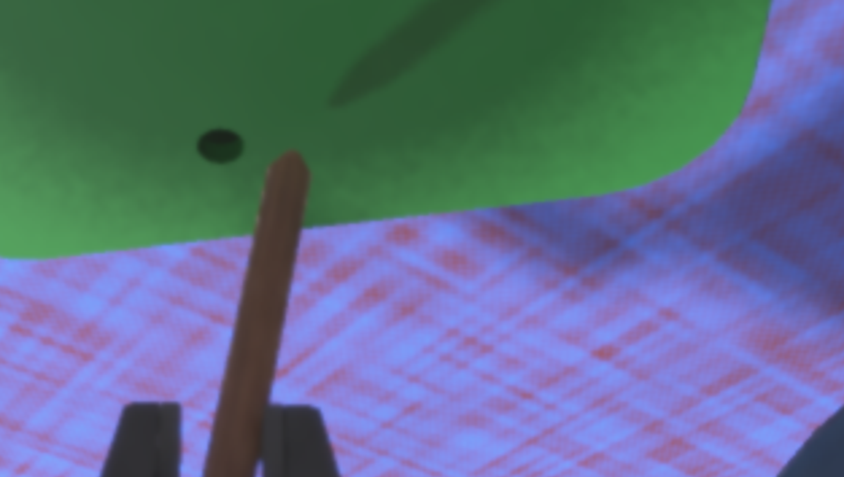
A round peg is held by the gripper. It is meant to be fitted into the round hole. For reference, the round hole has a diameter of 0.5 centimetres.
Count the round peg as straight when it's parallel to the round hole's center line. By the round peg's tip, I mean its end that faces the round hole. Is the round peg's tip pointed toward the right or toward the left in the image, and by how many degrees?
Toward the right, 9°

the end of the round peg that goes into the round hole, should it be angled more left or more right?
left

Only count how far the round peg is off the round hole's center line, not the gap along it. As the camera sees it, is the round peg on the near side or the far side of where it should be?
the near side

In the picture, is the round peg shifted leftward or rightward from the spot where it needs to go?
It's shifted rightward.

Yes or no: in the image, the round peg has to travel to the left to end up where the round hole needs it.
Yes

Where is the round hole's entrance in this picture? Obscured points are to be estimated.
(220, 146)

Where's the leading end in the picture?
(292, 156)

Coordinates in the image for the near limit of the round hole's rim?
(220, 128)

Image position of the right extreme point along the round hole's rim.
(244, 146)

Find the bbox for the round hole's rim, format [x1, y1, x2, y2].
[196, 128, 244, 164]

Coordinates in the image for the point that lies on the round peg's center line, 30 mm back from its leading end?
(244, 399)

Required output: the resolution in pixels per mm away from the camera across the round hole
7.2

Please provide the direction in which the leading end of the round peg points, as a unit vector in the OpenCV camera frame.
[0.17, -0.82, 0.55]

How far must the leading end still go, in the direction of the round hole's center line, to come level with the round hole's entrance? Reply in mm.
3 mm

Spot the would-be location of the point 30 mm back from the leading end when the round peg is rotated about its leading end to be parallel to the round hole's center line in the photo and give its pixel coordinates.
(298, 405)

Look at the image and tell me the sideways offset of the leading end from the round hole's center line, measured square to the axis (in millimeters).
7 mm
